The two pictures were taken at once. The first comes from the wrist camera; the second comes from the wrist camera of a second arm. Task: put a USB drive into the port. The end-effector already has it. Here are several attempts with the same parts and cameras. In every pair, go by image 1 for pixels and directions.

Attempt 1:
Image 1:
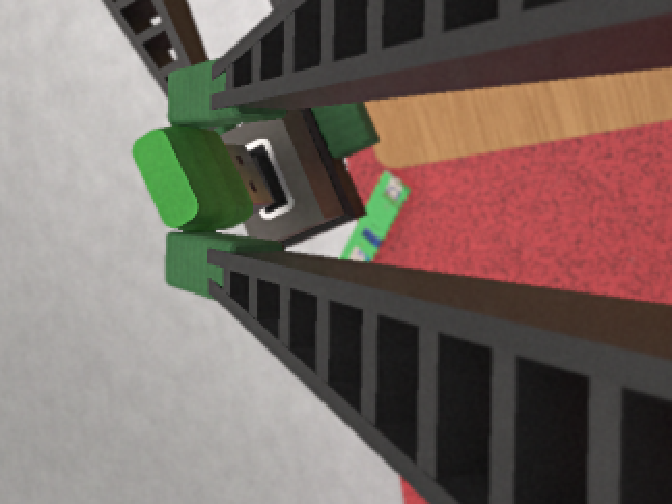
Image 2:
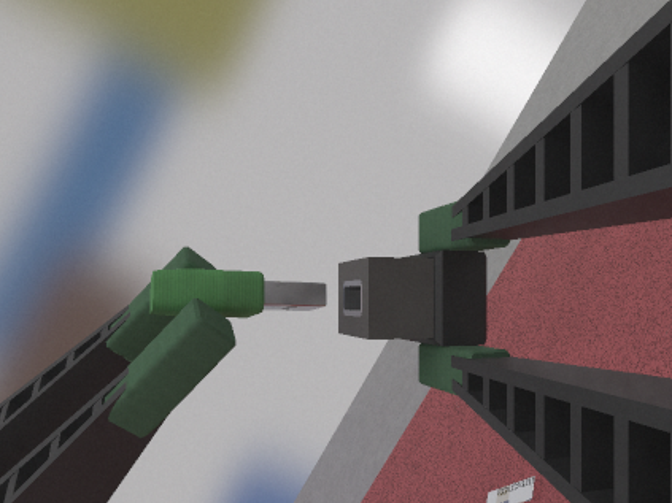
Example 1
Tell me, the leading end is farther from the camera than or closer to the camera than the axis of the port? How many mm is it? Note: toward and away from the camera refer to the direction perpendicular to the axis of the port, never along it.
farther, 0.2 mm
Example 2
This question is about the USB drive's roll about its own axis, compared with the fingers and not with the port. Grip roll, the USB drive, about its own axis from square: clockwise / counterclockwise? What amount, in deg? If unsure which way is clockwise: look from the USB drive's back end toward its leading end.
counterclockwise, 29.3 deg
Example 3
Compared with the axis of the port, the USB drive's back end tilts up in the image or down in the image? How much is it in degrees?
up, 2.5 deg
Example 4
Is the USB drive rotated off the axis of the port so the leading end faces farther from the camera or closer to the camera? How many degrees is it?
closer, 2.4 deg
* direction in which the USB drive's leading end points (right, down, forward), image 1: [0.52, 0.00, 0.86]
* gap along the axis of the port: 7.0 mm

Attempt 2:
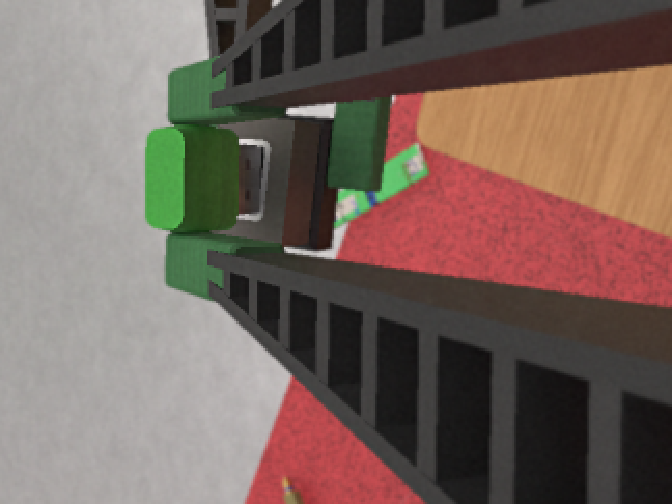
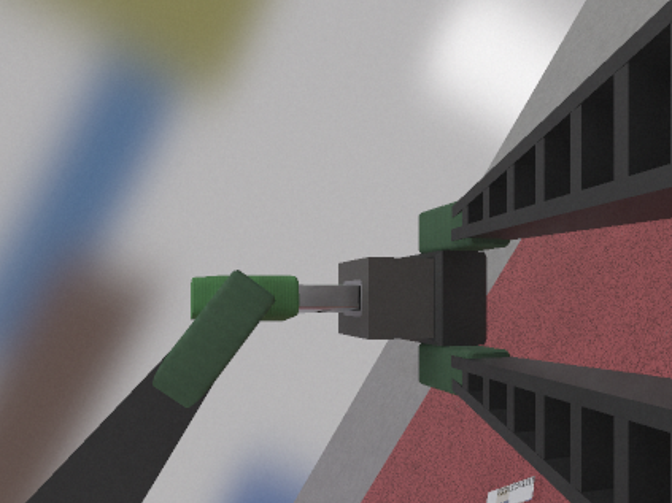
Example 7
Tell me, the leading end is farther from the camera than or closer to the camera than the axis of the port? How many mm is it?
closer, 0.2 mm
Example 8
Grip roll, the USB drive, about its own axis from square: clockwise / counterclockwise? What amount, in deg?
0.0 deg
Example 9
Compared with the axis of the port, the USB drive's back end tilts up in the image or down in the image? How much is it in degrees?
0.0 deg
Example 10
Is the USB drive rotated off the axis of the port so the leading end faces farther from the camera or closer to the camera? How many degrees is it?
0.0 deg
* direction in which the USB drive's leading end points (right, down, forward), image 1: [0.52, 0.00, 0.86]
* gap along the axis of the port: 0.1 mm

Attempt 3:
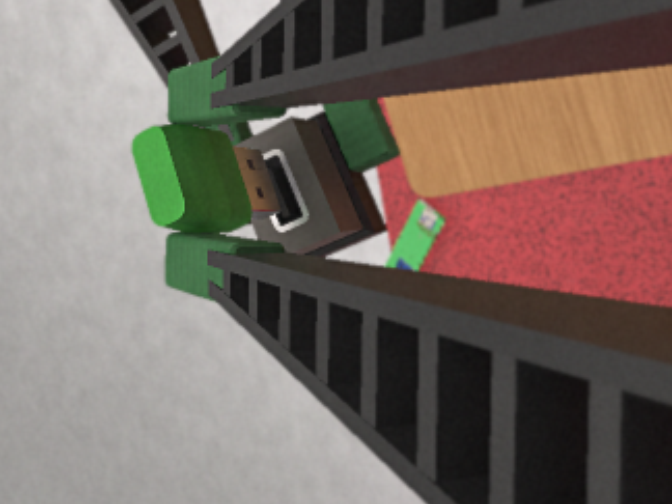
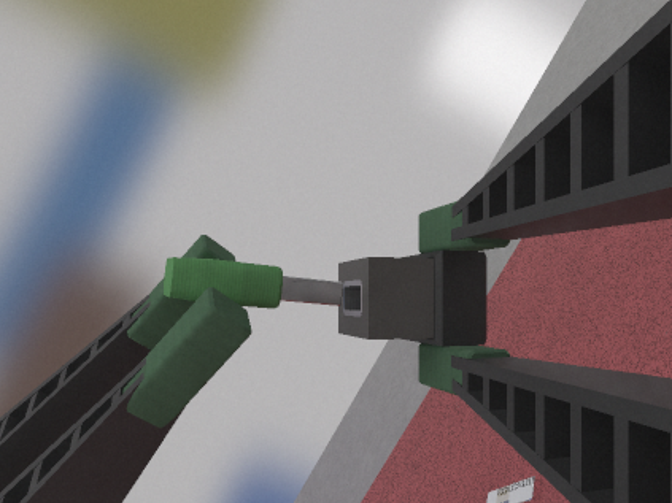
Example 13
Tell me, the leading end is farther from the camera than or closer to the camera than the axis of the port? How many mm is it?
farther, 1.5 mm
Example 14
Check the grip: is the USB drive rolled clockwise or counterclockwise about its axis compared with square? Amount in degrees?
counterclockwise, 23.1 deg
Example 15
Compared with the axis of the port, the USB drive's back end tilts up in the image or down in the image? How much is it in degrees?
up, 2.6 deg
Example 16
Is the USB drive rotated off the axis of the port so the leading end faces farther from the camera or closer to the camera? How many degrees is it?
closer, 6.9 deg
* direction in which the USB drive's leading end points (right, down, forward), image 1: [0.62, 0.05, 0.79]
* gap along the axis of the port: 4.4 mm

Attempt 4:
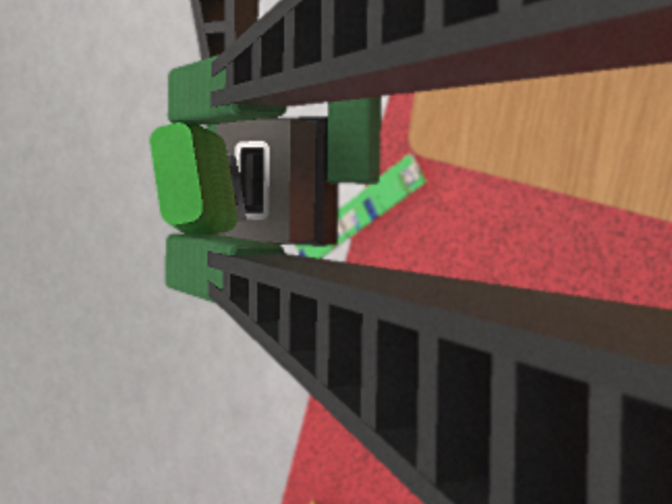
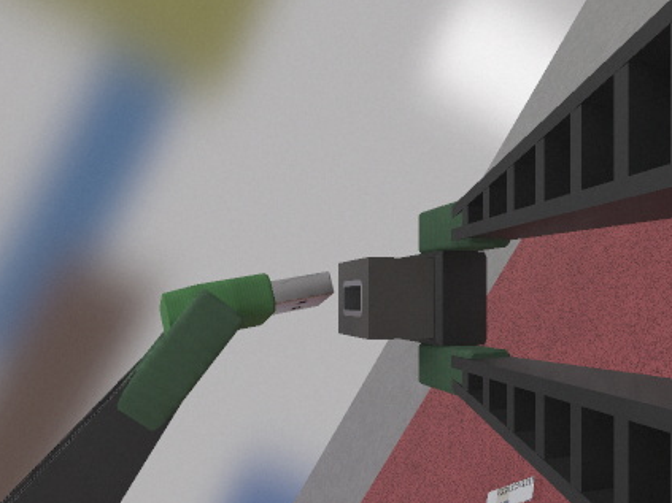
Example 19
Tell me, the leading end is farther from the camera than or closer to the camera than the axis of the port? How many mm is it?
farther, 1.9 mm
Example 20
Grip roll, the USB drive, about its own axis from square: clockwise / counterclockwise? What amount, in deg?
counterclockwise, 12.0 deg
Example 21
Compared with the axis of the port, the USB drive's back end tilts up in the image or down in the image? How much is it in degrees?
up, 5.1 deg
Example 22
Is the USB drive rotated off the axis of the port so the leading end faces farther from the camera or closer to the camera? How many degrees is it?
farther, 10.5 deg
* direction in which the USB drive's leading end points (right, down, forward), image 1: [0.35, 0.09, 0.93]
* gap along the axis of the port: 5.4 mm
